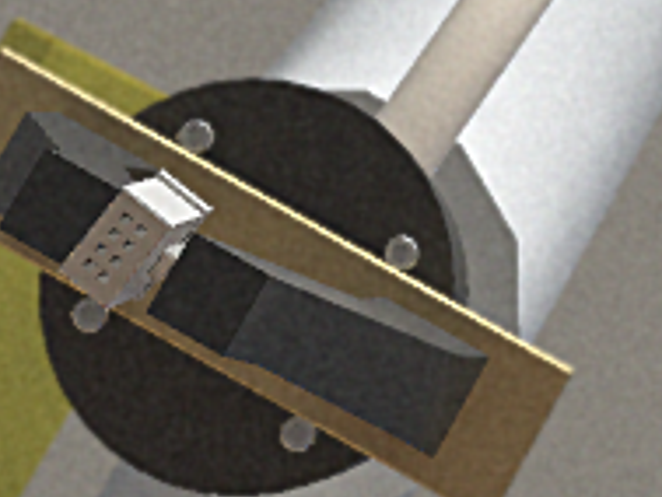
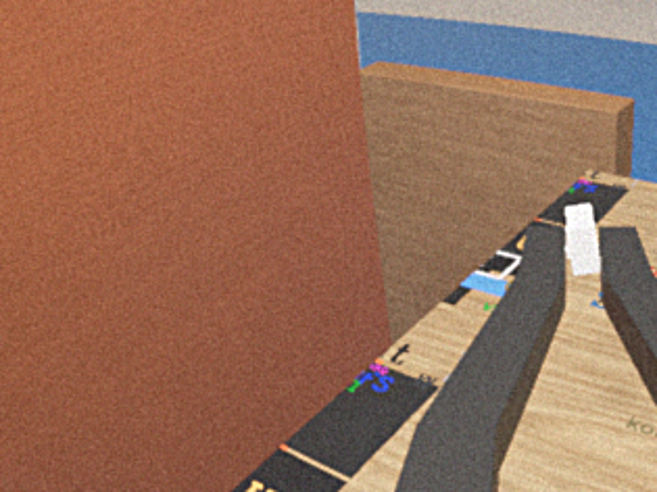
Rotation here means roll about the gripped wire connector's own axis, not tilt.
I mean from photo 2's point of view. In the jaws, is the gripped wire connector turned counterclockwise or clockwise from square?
counterclockwise
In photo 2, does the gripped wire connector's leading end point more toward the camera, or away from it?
away
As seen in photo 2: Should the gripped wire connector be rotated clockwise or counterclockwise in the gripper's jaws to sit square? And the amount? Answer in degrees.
clockwise, 9.1°
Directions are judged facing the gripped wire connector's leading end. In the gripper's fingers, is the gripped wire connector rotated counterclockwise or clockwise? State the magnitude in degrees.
clockwise, 9.1°
